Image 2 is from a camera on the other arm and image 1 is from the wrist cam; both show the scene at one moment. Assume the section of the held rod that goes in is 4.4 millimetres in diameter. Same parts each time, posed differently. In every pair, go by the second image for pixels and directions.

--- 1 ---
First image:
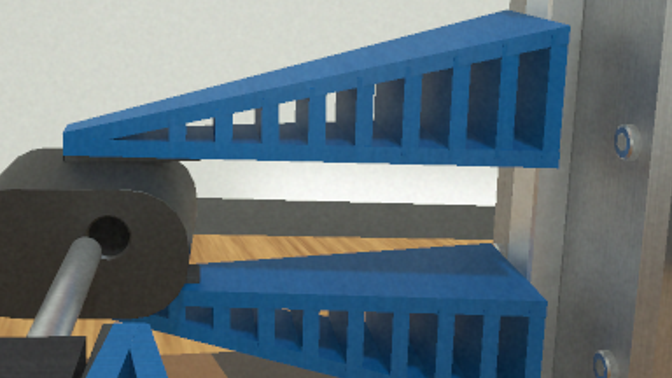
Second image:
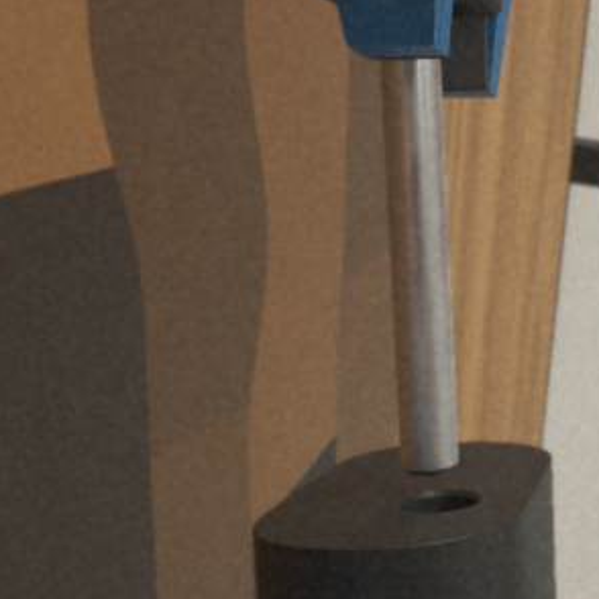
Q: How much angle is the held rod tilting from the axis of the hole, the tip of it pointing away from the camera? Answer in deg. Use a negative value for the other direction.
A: 1

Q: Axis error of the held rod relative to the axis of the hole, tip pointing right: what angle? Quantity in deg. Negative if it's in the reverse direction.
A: 0

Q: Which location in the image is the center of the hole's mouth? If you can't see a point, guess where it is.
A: (439,500)

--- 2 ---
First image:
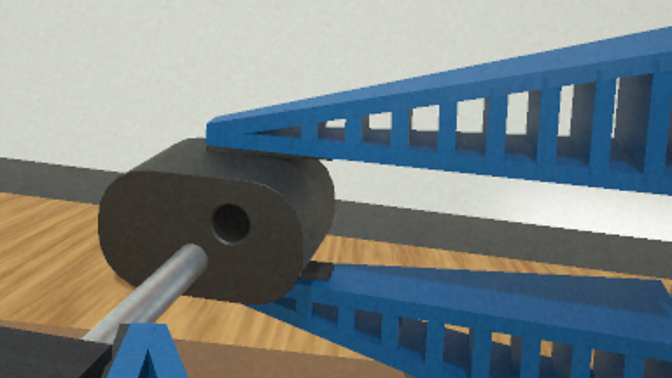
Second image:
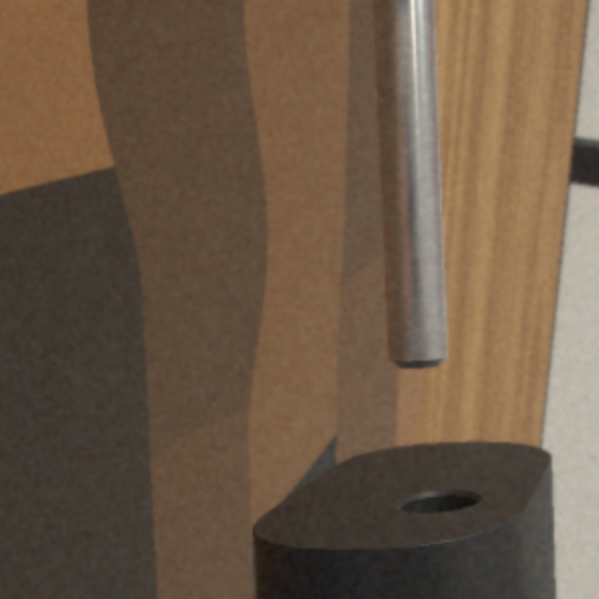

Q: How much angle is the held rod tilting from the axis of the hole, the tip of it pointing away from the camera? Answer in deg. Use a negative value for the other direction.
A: 0

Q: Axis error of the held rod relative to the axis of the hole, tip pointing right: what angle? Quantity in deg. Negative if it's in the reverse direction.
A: 0

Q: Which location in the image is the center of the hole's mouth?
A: (439,500)

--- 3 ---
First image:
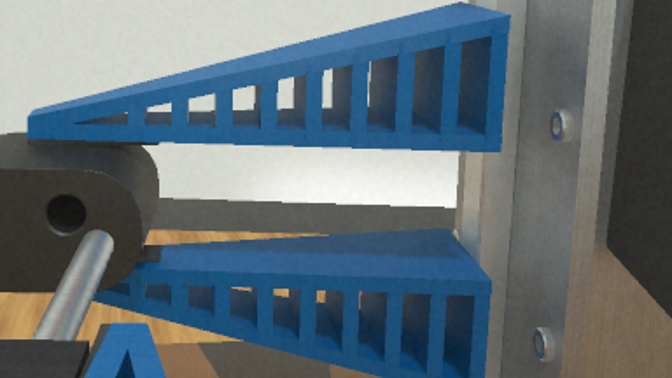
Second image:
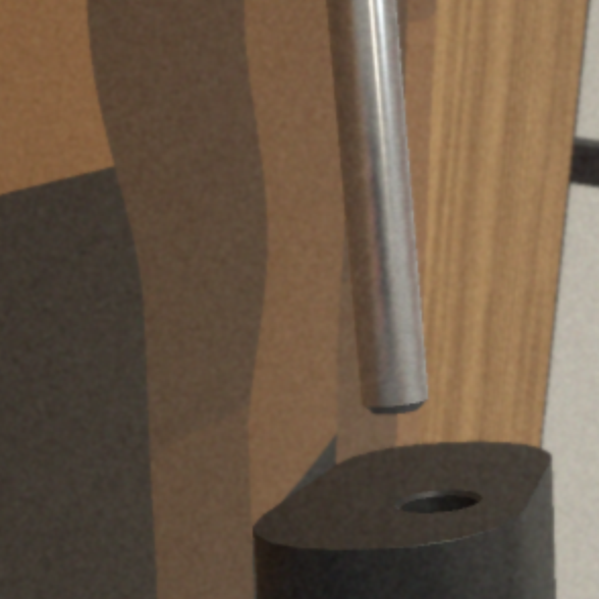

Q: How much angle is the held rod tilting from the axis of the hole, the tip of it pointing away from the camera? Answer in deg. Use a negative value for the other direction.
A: -1

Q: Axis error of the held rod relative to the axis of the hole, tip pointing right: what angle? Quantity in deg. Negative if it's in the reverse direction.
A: 2

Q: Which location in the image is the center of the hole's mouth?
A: (439,500)

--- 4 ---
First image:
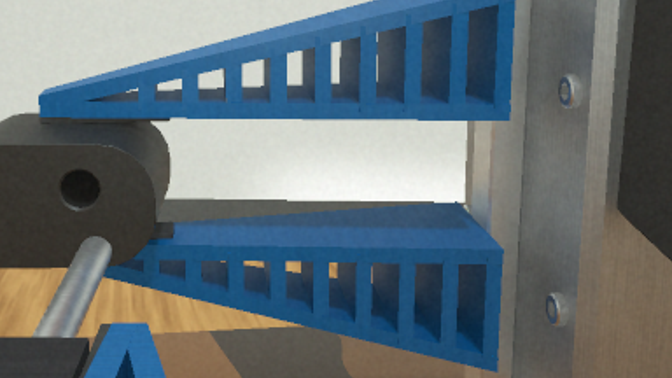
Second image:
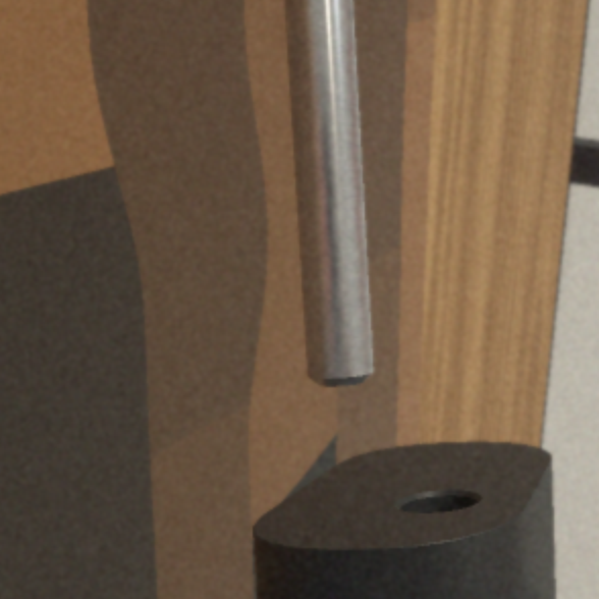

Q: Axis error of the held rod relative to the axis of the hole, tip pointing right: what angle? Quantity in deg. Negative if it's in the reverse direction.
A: 1

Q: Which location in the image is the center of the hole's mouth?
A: (439,500)

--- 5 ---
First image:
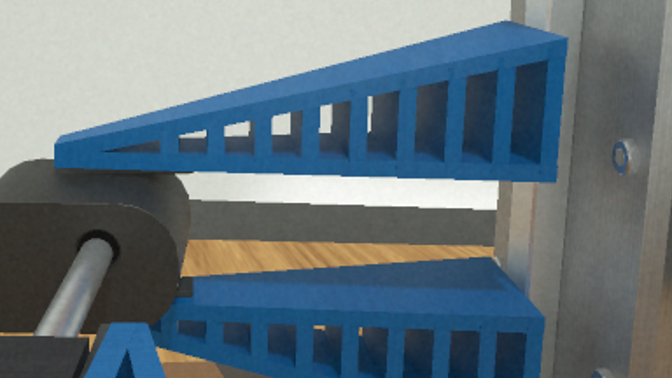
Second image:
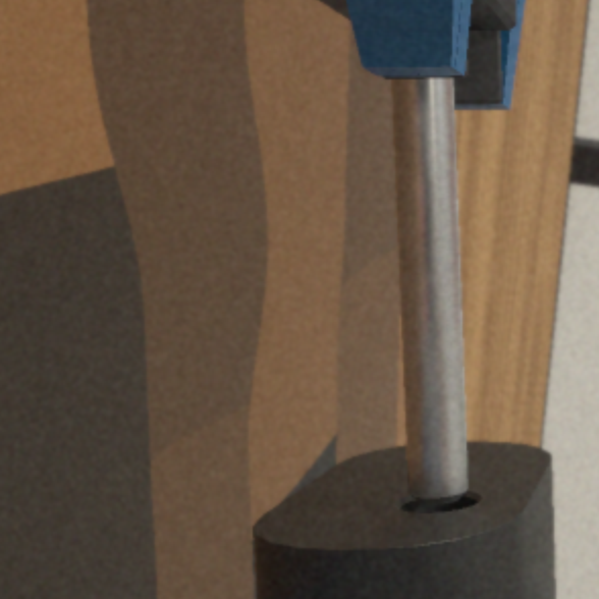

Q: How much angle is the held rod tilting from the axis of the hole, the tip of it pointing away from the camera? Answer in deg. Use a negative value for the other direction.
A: 0

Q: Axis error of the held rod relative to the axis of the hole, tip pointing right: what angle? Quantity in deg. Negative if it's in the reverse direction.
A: 0

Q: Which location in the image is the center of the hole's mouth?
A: (439,500)
